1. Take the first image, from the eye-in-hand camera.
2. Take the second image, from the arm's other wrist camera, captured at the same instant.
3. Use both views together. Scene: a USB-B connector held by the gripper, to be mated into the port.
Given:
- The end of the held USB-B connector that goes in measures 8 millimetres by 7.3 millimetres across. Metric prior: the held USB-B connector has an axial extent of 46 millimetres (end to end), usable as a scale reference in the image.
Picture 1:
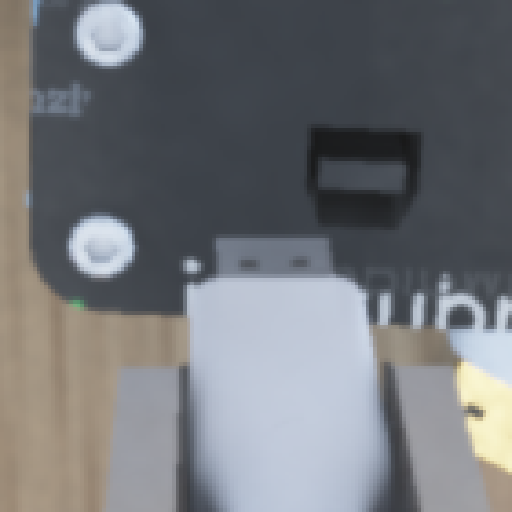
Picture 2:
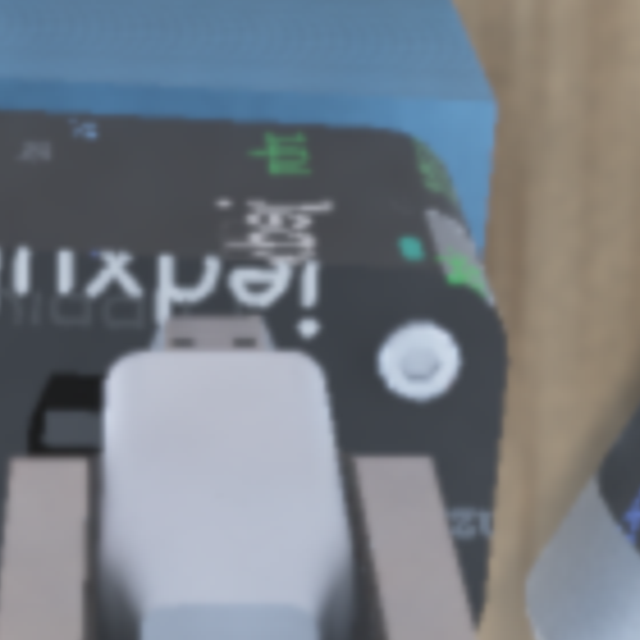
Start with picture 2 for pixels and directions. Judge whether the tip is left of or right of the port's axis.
Right
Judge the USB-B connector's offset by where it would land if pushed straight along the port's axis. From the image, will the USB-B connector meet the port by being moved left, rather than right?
Yes
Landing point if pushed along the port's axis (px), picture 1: [270, 256]
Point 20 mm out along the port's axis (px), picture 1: [378, 261]
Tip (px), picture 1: [272, 284]
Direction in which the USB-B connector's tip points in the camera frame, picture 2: [0.00, -0.33, 0.94]
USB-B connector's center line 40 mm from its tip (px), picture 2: [225, 623]
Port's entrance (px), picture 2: [97, 434]
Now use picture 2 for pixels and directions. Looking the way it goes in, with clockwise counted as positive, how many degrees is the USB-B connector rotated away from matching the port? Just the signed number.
-3
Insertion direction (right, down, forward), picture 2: [-0.01, -0.37, 0.93]
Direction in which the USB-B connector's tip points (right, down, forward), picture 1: [-0.02, -0.40, 0.92]
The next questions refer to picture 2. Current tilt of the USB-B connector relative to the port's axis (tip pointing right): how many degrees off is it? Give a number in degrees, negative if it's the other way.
0
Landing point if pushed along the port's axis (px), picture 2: [209, 340]
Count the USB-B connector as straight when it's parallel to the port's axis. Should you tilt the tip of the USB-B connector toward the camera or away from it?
toward
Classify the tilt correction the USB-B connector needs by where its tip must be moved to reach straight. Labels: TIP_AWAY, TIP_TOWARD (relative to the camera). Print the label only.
TIP_TOWARD
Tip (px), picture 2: [212, 376]
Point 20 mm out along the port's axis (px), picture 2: [93, 557]
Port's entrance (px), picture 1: [362, 178]
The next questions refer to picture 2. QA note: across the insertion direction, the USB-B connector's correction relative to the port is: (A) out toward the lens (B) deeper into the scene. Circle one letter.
B
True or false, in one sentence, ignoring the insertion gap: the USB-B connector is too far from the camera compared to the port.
False, it is not too far from the camera.
